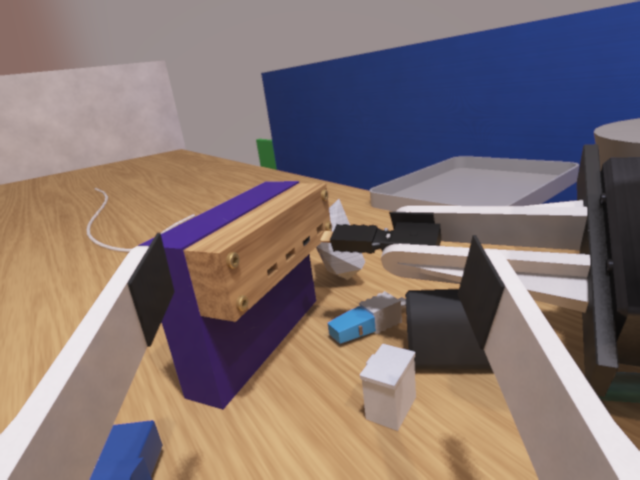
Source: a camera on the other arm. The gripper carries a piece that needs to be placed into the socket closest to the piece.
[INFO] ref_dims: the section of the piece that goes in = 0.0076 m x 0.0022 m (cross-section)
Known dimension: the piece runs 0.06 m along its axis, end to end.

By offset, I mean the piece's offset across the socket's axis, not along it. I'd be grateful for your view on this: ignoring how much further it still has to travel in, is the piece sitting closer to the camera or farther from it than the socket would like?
farther
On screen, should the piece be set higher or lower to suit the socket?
lower
